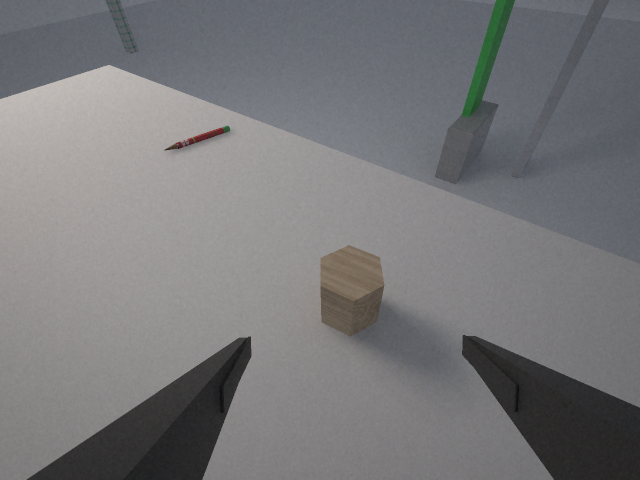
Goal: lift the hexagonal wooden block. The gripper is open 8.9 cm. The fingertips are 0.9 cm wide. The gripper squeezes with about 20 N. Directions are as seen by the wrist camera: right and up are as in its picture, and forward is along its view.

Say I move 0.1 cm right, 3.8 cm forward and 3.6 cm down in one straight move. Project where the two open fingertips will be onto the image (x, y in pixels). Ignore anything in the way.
(267, 391) and (433, 390)

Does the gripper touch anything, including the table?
No

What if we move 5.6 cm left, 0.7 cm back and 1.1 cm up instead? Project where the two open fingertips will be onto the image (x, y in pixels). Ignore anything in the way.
(108, 323) and (329, 322)

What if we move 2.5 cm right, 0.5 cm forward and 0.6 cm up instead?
(311, 329) and (515, 328)
